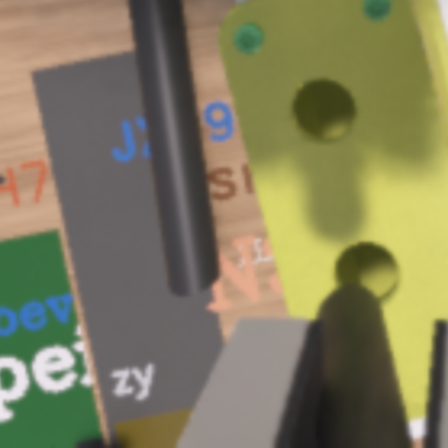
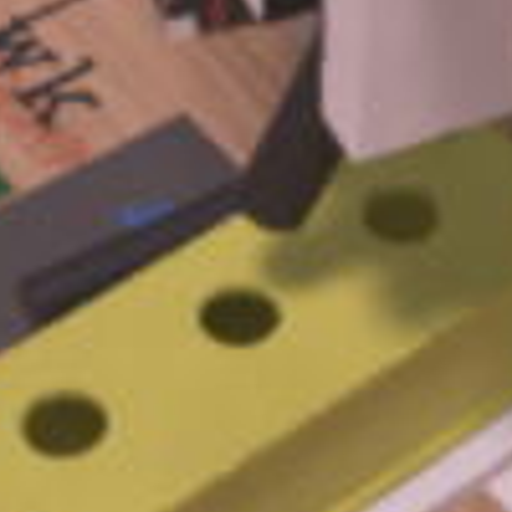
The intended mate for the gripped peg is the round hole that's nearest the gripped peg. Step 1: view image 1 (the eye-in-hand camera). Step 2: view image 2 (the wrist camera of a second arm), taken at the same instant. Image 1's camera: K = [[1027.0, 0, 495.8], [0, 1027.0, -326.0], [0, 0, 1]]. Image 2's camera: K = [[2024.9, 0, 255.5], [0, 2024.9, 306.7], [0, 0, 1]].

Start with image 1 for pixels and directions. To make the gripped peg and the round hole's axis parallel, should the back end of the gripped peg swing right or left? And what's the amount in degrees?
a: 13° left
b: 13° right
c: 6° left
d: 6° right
c
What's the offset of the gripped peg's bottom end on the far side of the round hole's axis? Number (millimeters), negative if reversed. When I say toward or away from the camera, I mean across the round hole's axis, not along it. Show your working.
Image 1: tip at (349, 322), round hole at (365, 275)
Image 2: tip at (271, 201), round hole at (239, 312)
Let g be the gap along the axis, d the offset away from image 1's camera, and s the offset to the right in image 1
s ≈ -0.9 mm
In image 1 it looks 6.0 mm out along the axis: 0.53 g + 0.85 d = 6.0
In image 2 it looks 13.4 mm out along the axis: 0.64 g - 0.12 d - 0.76 s = 13.4
Solving: g = 19.0 mm, d = -4.8 mm
=> -4.8
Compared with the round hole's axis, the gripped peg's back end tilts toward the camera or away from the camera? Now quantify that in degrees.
toward, 20°
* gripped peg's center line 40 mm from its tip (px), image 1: (363, 432)
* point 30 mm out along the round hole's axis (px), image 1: (337, 410)
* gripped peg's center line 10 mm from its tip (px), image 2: (300, 150)
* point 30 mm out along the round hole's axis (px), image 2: (232, 150)
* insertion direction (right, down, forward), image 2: [0.02, 0.64, 0.77]
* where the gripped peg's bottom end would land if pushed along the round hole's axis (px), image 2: (274, 300)
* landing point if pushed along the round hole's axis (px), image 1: (366, 246)
